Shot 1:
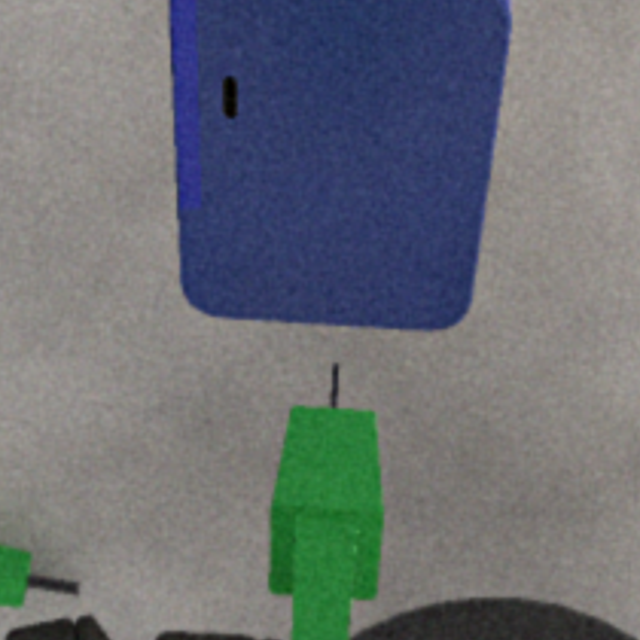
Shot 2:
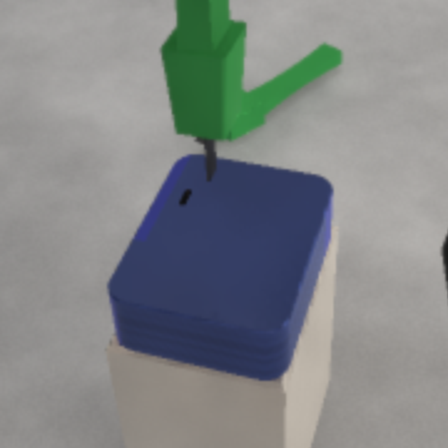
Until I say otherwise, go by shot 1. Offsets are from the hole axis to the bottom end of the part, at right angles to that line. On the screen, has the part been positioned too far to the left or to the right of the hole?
It has been positioned too far to the right.
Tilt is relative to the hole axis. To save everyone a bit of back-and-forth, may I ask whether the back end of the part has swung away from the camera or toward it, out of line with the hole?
Toward
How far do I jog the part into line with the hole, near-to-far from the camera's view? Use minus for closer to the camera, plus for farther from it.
-16 mm
